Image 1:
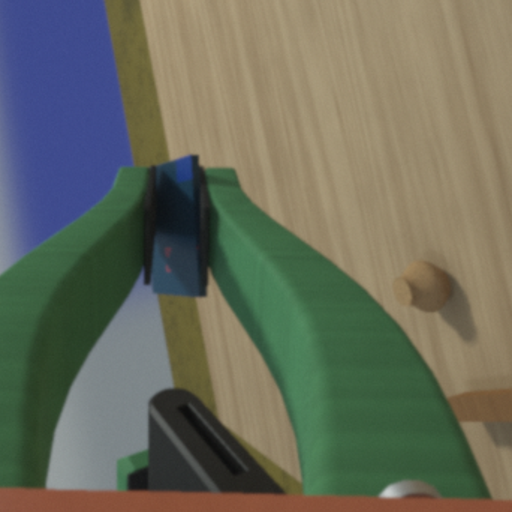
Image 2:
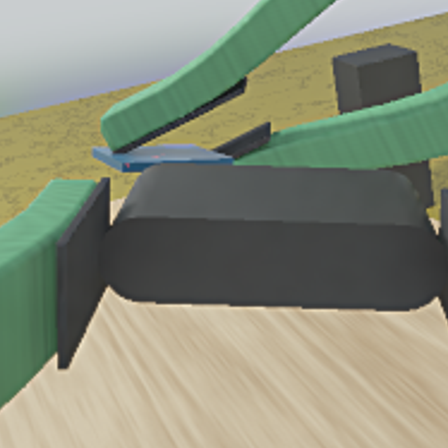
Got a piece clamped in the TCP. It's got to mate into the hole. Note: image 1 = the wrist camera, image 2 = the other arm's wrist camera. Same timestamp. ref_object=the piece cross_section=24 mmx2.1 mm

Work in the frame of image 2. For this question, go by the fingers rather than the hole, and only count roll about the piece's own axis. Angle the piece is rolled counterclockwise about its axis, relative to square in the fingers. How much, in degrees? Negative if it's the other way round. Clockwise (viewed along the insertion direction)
27.7

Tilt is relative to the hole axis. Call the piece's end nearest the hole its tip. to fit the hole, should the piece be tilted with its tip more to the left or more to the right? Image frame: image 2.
left

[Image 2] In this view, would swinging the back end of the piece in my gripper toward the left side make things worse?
Yes

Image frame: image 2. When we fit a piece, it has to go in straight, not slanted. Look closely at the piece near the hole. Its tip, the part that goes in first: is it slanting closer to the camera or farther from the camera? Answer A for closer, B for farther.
A

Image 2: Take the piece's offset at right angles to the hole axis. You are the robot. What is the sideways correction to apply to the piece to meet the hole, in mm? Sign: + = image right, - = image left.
+15.0 mm
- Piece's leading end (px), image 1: [178, 295]
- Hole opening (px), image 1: [209, 436]
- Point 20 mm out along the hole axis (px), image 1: [211, 356]
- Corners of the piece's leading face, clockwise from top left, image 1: [152, 293], [159, 292], [207, 297], [199, 297]
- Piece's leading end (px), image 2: [179, 165]
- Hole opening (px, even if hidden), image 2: [249, 205]
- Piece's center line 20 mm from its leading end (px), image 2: [155, 155]
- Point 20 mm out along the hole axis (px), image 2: [252, 177]
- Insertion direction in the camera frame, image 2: [-0.02, 0.19, -0.98]
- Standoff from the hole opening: 27.7 mm
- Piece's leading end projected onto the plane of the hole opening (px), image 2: [163, 202]
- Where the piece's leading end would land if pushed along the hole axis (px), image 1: [177, 398]
